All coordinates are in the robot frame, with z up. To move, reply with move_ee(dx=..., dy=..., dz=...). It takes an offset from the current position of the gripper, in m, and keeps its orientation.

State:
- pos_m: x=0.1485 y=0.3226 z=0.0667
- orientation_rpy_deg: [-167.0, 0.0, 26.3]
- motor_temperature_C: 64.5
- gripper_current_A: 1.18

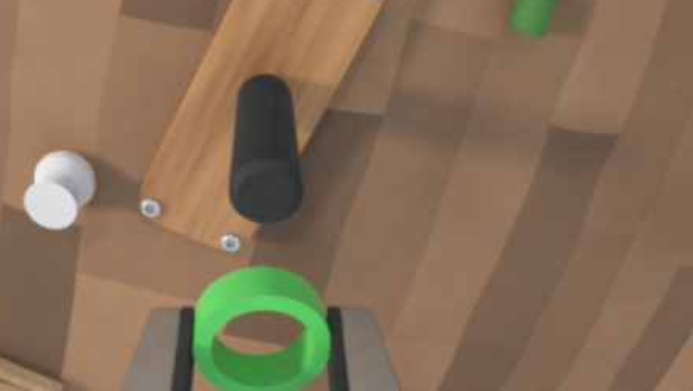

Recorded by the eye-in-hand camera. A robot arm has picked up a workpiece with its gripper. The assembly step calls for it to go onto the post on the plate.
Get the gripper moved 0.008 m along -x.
move_ee(dx=-0.0080, dy=0.0000, dz=0.0000)

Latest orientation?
[-167.0, 0.0, 26.3]

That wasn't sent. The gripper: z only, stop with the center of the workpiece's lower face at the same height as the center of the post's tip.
move_ee(dx=0.0000, dy=0.0000, dz=-0.0222)
